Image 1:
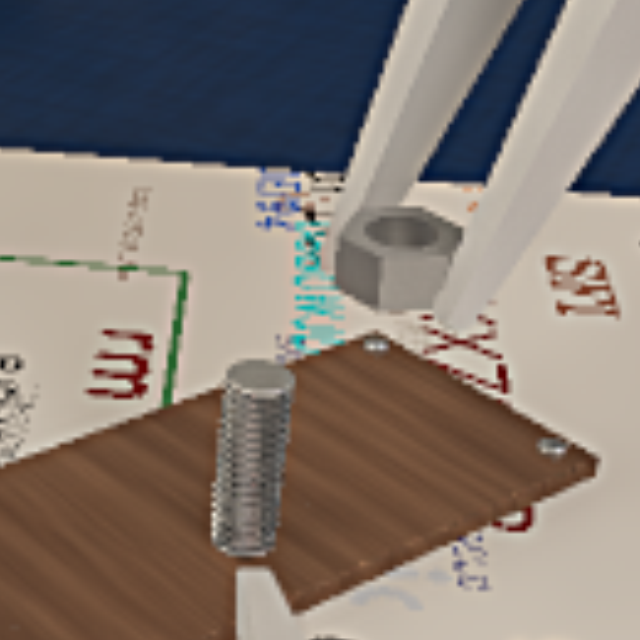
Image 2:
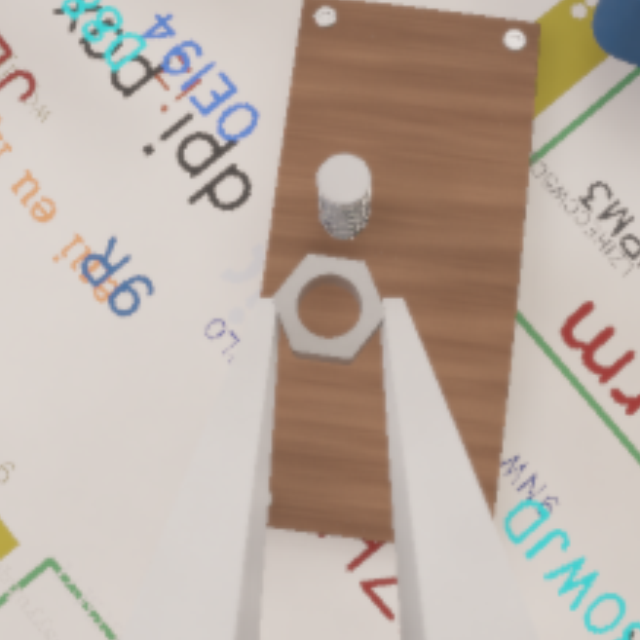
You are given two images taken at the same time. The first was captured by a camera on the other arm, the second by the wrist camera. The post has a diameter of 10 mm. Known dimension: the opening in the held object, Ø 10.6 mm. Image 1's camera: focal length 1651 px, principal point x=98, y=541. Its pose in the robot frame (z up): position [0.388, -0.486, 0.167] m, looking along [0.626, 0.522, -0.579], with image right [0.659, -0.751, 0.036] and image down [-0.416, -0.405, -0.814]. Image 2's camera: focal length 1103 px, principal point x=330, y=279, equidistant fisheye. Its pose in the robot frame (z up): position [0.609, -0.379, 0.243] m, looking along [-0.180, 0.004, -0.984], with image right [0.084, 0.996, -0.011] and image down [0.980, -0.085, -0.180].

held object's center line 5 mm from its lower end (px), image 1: x=399, y=254
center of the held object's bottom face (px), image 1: x=395, y=285
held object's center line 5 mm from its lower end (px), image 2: x=329, y=310
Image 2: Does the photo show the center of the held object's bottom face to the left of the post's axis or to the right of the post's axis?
left
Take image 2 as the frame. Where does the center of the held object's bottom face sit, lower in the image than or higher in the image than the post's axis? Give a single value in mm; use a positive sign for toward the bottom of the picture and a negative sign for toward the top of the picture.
+25.6
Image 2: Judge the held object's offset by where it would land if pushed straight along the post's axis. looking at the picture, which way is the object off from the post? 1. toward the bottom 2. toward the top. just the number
1
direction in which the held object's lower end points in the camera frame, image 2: [0.00, 0.22, 0.98]
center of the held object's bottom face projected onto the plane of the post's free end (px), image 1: x=389, y=325
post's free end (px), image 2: x=344, y=178
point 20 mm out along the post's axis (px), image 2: x=344, y=145
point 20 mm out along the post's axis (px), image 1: x=274, y=242
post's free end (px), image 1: x=260, y=375
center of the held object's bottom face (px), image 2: x=329, y=315
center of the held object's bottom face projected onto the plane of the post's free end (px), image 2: x=329, y=321
